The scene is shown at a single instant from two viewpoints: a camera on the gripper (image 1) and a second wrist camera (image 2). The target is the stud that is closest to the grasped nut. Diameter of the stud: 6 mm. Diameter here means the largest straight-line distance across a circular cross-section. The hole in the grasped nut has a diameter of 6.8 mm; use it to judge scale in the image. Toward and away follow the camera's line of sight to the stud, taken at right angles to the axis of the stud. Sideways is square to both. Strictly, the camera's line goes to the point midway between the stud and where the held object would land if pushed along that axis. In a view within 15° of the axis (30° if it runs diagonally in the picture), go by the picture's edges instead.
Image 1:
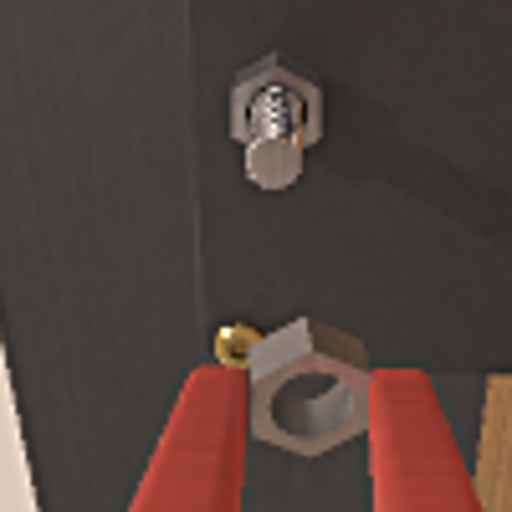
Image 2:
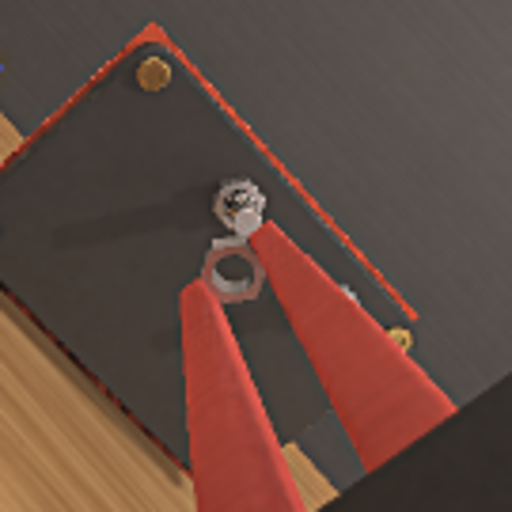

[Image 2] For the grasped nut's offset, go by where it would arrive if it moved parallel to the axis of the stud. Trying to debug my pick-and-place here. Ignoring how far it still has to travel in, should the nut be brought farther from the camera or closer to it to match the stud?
Farther
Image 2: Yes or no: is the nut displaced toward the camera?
Yes
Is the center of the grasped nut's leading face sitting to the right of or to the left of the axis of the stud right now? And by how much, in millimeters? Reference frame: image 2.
4.9 mm left
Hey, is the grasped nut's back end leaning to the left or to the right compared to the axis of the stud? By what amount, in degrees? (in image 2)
8 degrees left
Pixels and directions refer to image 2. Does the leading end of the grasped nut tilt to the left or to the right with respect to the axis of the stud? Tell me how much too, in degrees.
8 degrees right
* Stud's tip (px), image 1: (273, 163)
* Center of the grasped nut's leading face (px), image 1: (304, 368)
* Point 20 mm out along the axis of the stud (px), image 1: (267, 254)
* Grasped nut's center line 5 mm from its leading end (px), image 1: (311, 405)
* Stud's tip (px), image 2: (247, 223)
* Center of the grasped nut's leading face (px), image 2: (234, 263)
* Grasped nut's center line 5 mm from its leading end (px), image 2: (233, 273)
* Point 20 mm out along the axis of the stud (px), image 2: (262, 255)
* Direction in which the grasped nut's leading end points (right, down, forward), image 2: [0.22, -0.33, 0.92]
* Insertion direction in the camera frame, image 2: [0.08, -0.31, 0.95]
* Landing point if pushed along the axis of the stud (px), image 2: (216, 214)
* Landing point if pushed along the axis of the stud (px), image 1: (306, 213)
